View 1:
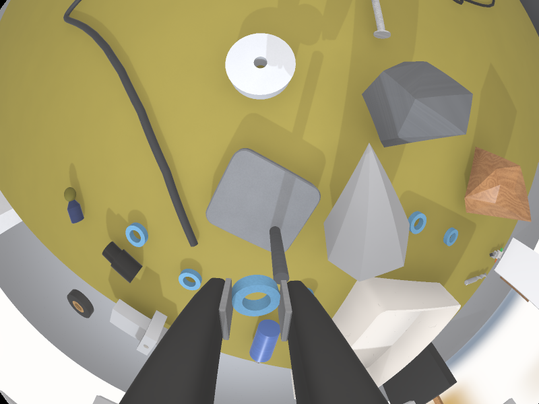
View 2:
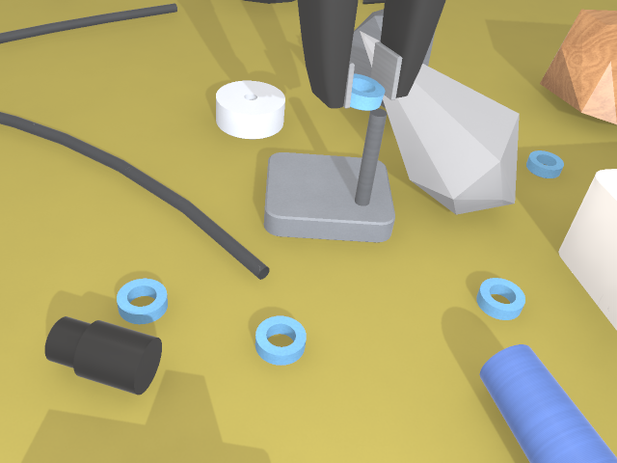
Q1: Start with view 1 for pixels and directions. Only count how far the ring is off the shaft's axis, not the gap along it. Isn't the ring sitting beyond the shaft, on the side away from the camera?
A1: No

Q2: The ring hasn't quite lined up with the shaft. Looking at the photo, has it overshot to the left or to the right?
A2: It has overshot to the left.

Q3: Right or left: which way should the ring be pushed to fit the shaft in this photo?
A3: It should be pushed to the right.

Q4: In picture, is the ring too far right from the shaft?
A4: No

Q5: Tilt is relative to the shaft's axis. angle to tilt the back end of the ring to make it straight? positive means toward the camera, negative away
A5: +3°

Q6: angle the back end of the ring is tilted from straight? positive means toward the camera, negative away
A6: -3°

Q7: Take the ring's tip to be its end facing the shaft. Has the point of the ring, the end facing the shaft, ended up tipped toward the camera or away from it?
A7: Toward the camera

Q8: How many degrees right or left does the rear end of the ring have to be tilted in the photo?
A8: 7° left.

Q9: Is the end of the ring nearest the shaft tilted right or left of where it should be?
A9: left

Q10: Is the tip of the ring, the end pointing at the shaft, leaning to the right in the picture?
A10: No
